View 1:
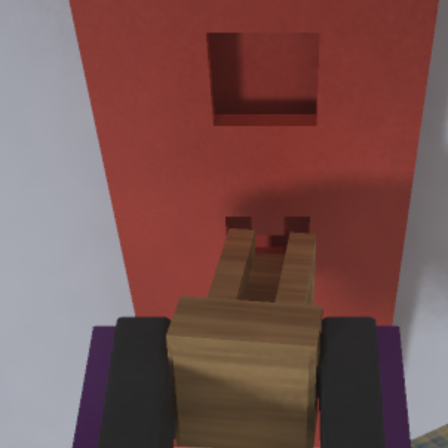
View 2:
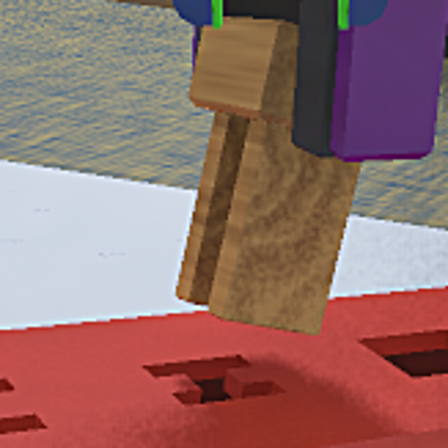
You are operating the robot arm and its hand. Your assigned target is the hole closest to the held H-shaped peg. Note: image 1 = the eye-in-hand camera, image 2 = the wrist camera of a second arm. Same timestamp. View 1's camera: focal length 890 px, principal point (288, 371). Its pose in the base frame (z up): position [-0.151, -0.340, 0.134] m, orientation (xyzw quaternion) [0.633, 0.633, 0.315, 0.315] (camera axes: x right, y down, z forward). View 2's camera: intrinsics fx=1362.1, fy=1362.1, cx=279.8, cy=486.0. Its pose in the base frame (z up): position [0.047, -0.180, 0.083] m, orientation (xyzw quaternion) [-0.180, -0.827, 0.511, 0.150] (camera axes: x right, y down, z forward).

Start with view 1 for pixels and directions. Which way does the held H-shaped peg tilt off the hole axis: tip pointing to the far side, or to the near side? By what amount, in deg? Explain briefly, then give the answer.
If it were straight, the held H-shaped peg would be seen about 46° from end-on
It's seen about 32° from end-on
Its back end leans 46 - 32 = 14° to the near side, so its tip points to the far side
Final answer: far side, 14°
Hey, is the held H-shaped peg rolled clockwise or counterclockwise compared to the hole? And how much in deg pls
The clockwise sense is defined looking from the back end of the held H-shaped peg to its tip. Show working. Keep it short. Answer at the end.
Across its tip, its midline runs from (230, 264) to (315, 270)
Matched to the hole, that would run from (230, 264) to (315, 270)
So it's rolled about 0°
Final answer: 0°
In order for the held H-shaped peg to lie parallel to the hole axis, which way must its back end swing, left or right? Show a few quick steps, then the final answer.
Tip at (272, 267)
30 mm back along its center line: (249, 369)
If it were straight, that would be at (270, 403)
The difference has a component of 21.7 px left
At about 6.34 px/mm, that's 21.7 / 6.34 = 3.4 mm
Its back end leans asin(3.4 / 30) = 7° that way, so its tip points right
Final answer: right
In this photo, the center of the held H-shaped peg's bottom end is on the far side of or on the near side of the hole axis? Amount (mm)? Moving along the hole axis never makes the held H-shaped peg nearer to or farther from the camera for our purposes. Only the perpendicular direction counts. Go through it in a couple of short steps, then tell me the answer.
View 1: tip at (272, 267), hole at (268, 247)
View 2: tip at (245, 316), hole at (213, 379)
Let g be the gap along the axis, d the offset away from view 1's camera, and s the offset to the right in view 1
s ≈ 0.9 mm
In view 1 it looks 3.7 mm out along the axis: 0.71 g + 0.71 d = 3.7
In view 2 it looks 8.9 mm out along the axis: 0.93 g - 0.15 d - 0.33 s = 8.9
Solving: g = 9.2 mm, d = -4.0 mm
Final answer: near side, 4.0 mm
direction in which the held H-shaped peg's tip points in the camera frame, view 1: [0.11, -0.62, 0.78]
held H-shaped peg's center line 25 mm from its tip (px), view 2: (287, 136)
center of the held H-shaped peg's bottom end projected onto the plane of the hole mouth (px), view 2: (242, 378)
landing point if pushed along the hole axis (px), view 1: (273, 231)
